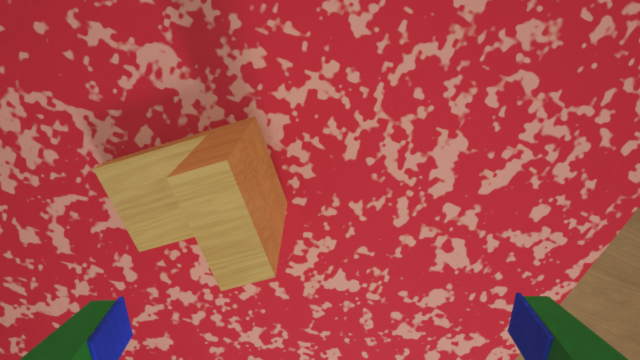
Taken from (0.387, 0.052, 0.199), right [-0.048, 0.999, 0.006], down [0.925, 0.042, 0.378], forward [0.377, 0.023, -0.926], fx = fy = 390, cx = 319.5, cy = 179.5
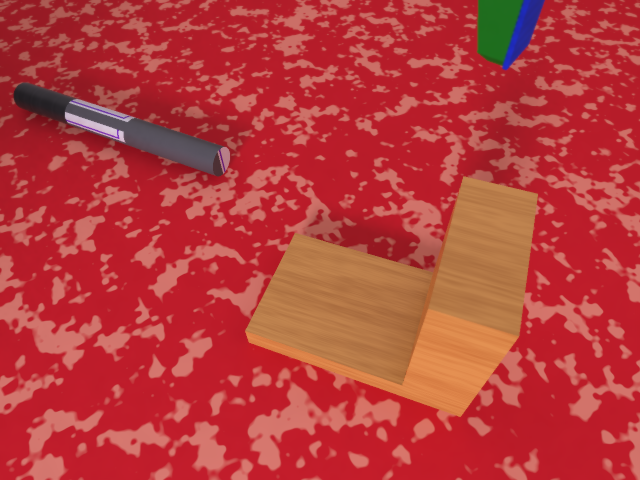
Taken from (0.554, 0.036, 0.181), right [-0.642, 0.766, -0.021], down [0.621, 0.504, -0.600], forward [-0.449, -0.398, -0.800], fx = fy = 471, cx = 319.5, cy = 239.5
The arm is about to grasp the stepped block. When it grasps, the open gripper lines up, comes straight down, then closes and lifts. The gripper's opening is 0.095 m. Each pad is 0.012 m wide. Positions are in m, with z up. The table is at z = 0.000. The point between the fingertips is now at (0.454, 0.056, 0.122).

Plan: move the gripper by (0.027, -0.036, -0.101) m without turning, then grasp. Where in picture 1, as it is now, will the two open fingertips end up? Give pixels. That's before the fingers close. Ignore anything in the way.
(153, 217) and (339, 216)

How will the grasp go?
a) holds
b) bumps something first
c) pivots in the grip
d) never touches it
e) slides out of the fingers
a

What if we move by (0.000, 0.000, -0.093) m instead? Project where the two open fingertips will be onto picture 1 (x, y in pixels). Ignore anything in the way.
(217, 176) and (420, 174)

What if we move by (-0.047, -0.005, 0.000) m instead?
(71, 129) and (540, 125)
